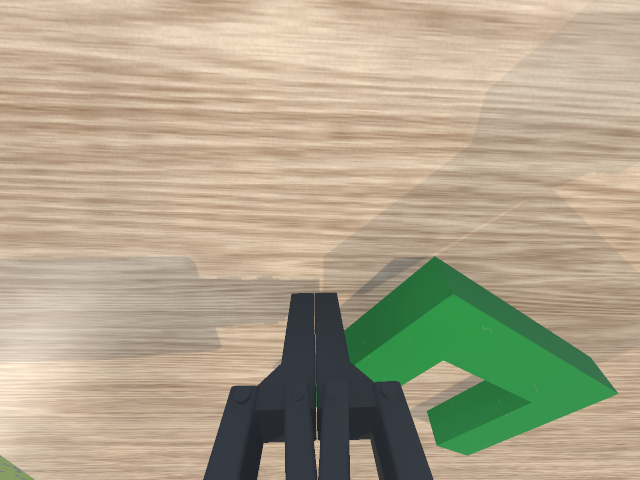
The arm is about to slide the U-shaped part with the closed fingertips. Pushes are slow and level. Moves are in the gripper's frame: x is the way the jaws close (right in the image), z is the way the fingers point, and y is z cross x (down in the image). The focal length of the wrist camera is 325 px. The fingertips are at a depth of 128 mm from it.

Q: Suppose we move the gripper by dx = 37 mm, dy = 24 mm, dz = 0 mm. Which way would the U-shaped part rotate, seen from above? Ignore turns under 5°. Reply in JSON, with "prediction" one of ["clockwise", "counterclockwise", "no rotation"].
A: {"prediction": "no rotation"}
